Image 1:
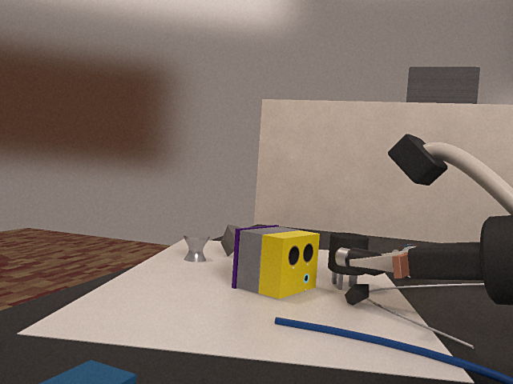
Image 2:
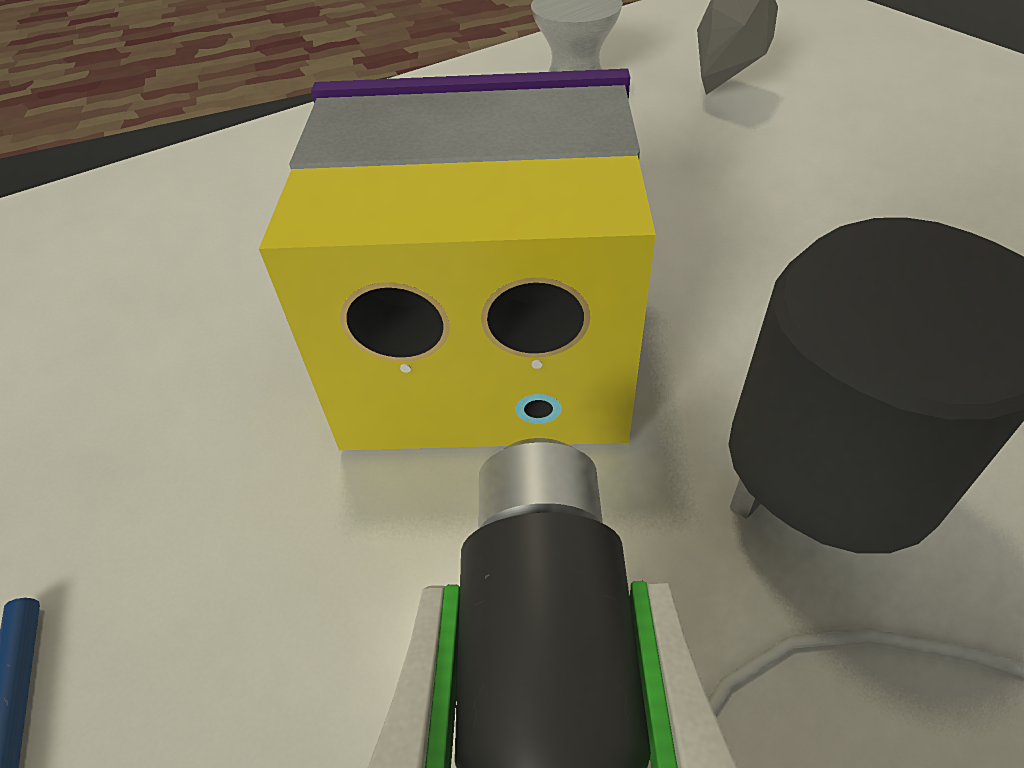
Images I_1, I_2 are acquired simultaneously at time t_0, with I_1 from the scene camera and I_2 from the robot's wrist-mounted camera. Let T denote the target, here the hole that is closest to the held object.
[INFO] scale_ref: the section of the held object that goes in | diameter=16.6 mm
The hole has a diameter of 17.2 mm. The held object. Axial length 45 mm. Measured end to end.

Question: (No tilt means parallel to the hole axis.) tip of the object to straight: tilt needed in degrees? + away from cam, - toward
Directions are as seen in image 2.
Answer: +1.6°
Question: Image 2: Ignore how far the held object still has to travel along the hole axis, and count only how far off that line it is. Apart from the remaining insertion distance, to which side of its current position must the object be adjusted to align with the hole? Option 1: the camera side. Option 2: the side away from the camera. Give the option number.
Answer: 2
